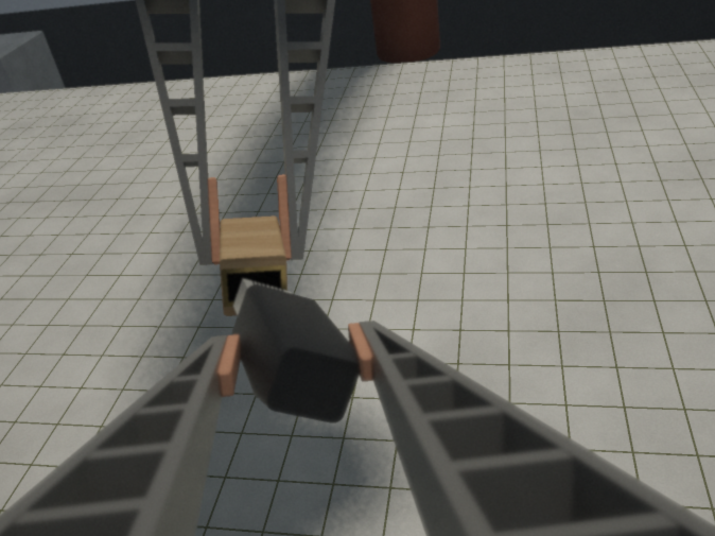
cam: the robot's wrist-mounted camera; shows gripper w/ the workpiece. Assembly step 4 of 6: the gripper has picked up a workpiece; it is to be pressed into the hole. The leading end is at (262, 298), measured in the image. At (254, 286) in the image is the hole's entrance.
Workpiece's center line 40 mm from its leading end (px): (302, 367)
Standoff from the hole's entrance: 2.9 mm
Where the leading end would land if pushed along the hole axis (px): (261, 293)
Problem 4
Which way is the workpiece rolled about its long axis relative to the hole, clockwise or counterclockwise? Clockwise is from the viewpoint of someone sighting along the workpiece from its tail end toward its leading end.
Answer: Clockwise
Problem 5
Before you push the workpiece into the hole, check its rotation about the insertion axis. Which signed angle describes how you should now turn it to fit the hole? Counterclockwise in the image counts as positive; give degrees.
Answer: +23°
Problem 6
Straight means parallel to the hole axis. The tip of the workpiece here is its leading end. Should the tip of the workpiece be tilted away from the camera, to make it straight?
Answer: No
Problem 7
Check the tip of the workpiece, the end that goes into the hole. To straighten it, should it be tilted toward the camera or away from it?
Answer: Toward the camera
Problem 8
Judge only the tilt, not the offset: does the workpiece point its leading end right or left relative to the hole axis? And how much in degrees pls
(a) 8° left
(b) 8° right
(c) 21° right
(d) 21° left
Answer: a
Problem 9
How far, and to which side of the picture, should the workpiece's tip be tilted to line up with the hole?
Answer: 8° to the right
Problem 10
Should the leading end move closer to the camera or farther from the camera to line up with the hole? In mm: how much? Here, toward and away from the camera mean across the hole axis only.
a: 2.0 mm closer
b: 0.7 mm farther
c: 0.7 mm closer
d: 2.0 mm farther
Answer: a
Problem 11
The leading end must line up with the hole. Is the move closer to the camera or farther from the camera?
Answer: Closer
